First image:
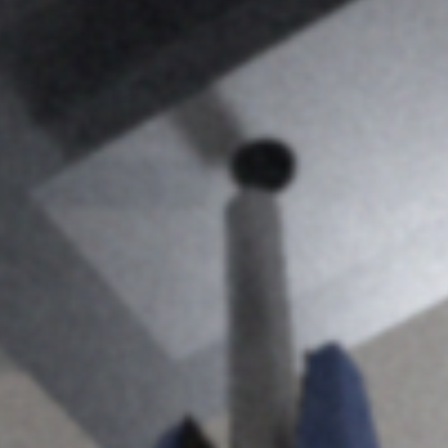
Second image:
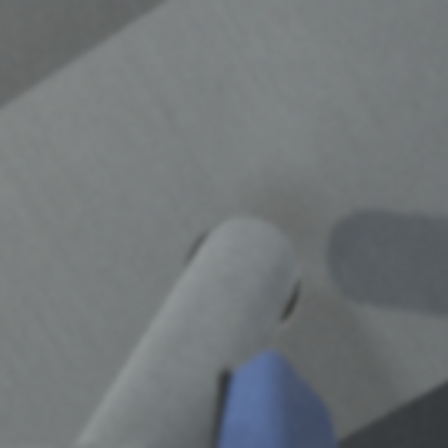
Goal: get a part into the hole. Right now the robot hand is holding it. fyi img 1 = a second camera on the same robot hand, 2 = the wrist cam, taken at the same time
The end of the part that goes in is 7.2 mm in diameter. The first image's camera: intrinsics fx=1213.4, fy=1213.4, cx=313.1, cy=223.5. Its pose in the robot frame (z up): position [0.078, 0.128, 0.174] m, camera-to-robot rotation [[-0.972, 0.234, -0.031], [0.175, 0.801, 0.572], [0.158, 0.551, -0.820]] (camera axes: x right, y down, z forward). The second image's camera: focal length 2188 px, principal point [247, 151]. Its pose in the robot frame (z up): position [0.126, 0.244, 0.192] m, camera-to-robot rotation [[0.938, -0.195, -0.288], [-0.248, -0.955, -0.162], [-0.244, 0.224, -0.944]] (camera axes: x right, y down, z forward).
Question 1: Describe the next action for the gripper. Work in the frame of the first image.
Tilt the part's rear end 5° right, pivoting on its tip. Shift the part 2.6 mm right and 2.4 mm to the near side. Then guide it straight in.
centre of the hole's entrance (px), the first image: [263, 168]
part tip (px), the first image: [252, 213]
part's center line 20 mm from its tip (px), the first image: [258, 311]
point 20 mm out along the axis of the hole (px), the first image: [285, 259]
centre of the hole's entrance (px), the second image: [242, 282]
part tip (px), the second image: [248, 267]
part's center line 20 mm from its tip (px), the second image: [196, 362]
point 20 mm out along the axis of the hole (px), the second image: [166, 369]
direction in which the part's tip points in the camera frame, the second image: [0.16, -0.24, 0.96]
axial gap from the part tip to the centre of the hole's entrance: 6.0 mm
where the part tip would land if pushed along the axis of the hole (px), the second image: [268, 244]
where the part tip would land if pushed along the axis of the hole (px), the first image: [247, 188]
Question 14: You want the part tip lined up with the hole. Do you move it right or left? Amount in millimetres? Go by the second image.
1.9 mm left
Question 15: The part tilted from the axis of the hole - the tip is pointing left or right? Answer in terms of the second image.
left
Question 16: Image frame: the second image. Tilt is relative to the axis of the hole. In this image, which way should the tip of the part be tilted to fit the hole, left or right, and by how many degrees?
Right, 5 degrees
